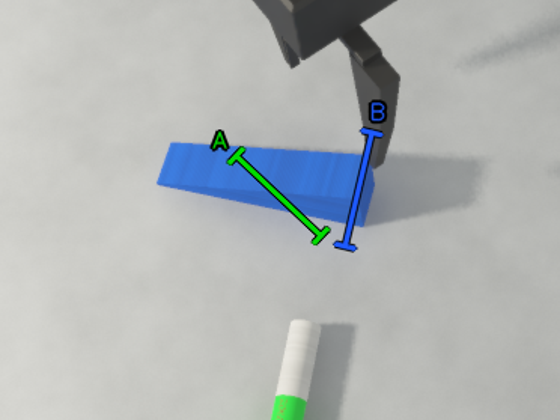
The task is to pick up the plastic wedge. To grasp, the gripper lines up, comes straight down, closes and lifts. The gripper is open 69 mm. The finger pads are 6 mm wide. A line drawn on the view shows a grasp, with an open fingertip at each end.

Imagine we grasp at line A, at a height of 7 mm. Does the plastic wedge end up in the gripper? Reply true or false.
false
